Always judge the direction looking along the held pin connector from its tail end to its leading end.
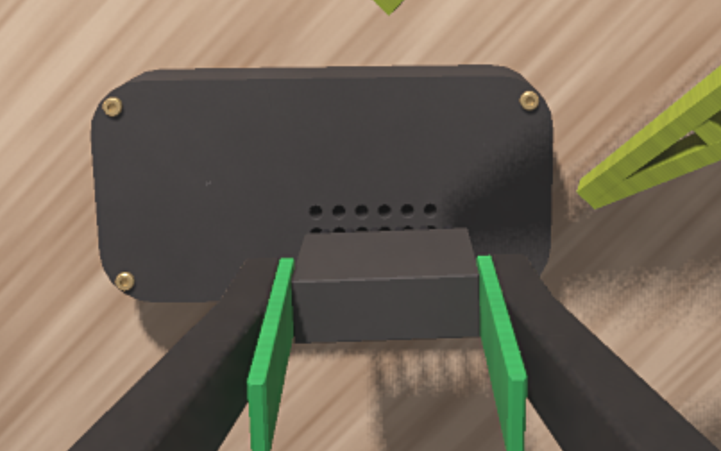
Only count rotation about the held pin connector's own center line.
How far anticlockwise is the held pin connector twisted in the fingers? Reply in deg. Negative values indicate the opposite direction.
2
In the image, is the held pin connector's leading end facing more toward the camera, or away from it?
away
